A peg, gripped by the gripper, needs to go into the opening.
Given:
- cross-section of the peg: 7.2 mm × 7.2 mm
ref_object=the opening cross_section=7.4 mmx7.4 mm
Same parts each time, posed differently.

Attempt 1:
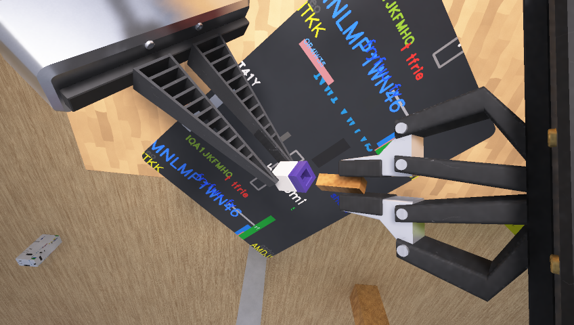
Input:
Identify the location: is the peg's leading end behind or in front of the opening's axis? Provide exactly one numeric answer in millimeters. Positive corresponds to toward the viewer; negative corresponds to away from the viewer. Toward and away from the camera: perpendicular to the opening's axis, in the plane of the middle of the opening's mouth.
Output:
+2.7

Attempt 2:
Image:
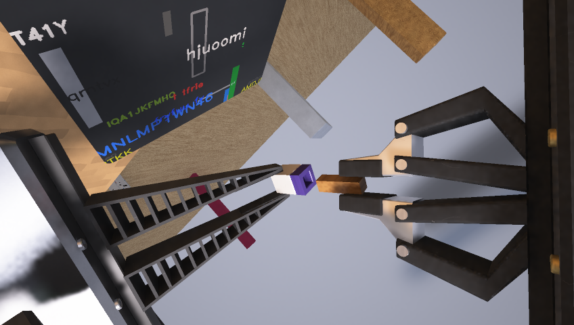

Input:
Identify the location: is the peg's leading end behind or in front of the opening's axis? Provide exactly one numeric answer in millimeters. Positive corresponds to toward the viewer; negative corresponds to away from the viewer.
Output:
+2.5

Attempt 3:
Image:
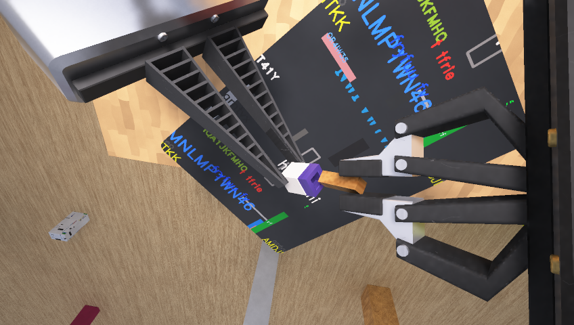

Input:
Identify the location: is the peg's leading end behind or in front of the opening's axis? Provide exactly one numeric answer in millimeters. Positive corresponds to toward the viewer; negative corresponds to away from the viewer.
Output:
-2.2

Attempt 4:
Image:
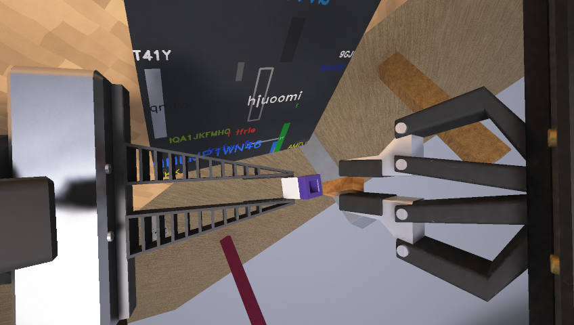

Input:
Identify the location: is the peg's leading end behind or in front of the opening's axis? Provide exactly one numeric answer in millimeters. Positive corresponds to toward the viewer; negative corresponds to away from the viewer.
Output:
+0.9

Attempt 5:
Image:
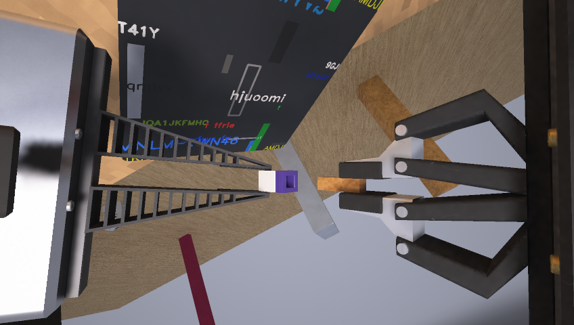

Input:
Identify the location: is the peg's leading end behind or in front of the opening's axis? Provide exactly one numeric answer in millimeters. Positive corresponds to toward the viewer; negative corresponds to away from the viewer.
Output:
0.0

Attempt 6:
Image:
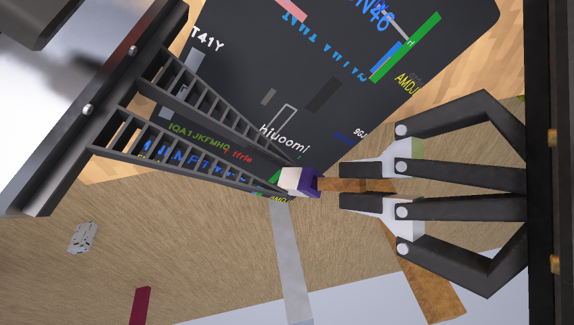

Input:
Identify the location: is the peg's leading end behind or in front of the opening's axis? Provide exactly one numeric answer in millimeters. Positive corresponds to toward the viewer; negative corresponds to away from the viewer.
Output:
-2.2

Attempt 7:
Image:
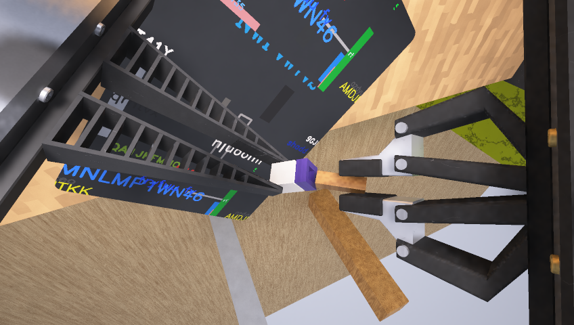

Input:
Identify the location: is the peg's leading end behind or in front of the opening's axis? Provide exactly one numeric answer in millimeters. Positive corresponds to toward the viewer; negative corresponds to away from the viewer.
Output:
+2.0

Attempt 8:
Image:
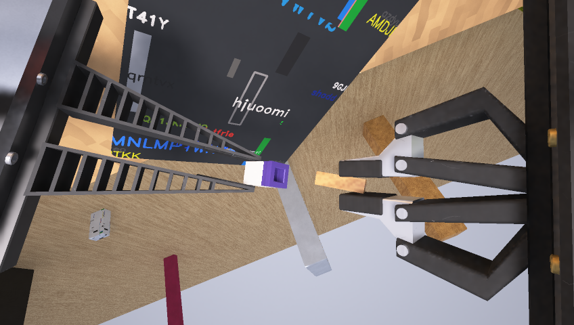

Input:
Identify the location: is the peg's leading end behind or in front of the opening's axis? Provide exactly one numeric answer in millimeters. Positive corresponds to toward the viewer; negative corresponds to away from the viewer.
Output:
-12.9

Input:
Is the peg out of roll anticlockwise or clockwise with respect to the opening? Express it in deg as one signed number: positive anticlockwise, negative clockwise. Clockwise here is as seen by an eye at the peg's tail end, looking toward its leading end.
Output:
+4
